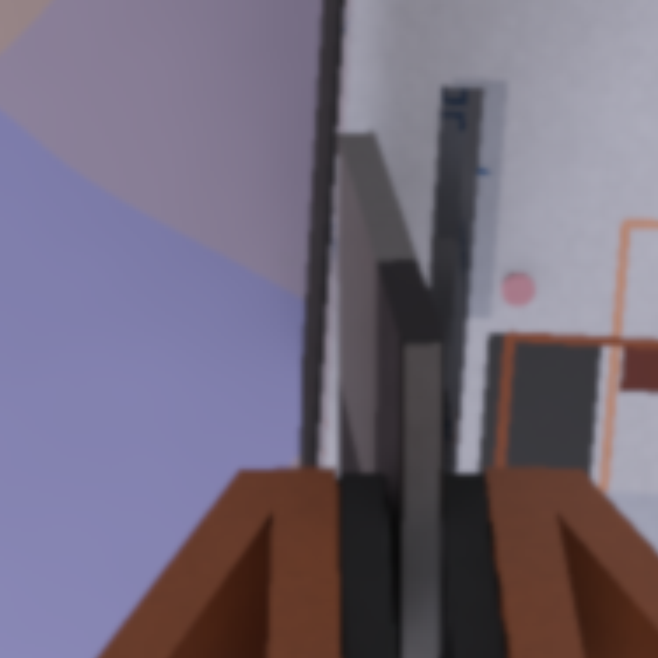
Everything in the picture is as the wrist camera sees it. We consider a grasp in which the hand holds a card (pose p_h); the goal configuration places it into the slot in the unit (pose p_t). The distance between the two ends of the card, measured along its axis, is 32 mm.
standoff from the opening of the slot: 5.3 mm
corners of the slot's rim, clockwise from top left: (441, 86), (484, 88), (457, 477), (415, 475)
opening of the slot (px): (449, 284)
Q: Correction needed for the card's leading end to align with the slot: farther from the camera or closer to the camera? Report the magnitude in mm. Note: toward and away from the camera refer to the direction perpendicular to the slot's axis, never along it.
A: closer, 0.3 mm
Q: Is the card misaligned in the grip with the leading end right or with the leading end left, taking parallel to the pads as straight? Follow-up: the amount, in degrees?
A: left, 4.7°
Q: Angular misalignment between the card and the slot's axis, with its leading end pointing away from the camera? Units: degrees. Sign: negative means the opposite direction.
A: +1.1
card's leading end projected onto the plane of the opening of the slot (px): (354, 297)
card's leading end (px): (355, 332)
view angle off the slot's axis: 21.9°
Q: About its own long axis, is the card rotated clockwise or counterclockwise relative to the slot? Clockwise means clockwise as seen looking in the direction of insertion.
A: counterclockwise
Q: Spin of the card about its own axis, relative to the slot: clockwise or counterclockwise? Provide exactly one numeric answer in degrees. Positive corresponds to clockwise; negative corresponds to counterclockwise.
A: -3.1
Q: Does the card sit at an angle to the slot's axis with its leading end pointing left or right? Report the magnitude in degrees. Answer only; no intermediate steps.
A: left, 4.8°
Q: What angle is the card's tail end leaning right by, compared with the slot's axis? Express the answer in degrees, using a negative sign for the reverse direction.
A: +4.8
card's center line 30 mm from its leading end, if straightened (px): (364, 579)
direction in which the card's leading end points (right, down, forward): [-0.08, -0.21, 0.98]
